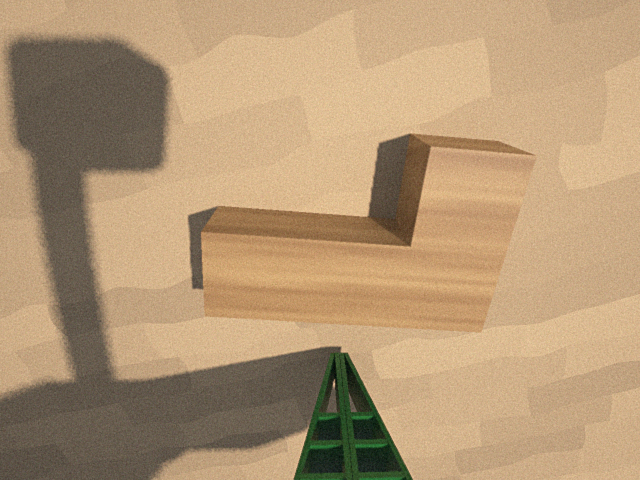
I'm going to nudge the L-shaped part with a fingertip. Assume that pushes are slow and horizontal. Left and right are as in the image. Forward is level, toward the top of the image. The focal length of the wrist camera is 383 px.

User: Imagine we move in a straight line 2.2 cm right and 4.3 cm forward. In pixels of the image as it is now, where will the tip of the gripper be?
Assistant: (403, 269)

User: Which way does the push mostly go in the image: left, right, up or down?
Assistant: up

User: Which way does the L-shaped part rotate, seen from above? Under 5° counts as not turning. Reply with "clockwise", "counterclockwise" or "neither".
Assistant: counterclockwise

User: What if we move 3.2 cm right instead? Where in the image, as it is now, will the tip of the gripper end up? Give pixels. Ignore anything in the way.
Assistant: (420, 364)

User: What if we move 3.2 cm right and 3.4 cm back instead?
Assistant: (411, 425)

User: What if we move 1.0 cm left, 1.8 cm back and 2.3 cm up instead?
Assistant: (314, 450)
